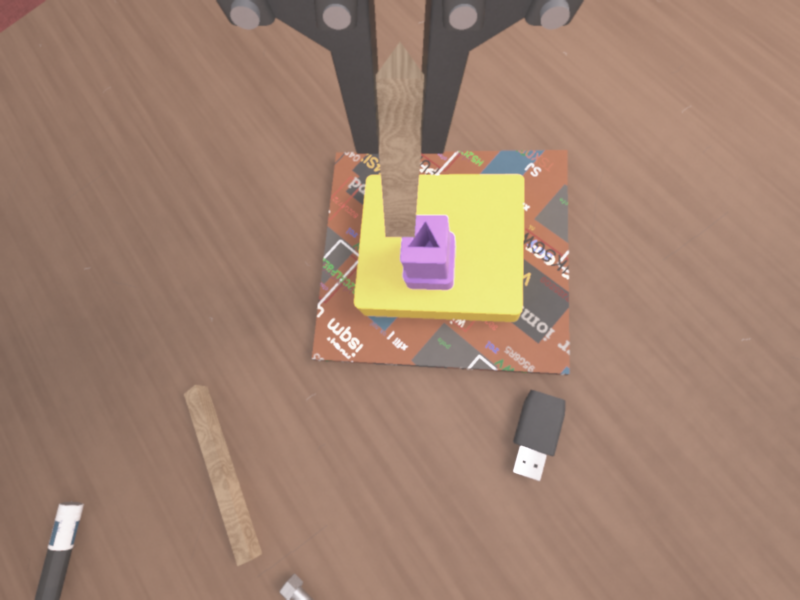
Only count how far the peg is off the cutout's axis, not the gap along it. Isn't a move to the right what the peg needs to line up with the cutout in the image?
Yes

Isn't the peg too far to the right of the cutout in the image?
No

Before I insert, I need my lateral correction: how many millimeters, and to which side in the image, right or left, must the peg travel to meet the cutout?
8 mm, right

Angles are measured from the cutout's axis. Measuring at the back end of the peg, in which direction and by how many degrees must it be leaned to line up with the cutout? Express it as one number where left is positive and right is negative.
+8°

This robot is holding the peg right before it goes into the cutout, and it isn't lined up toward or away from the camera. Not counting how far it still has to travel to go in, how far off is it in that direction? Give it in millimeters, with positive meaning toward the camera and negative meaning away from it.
-3 mm

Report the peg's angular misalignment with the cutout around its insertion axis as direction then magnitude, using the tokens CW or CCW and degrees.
CCW 4
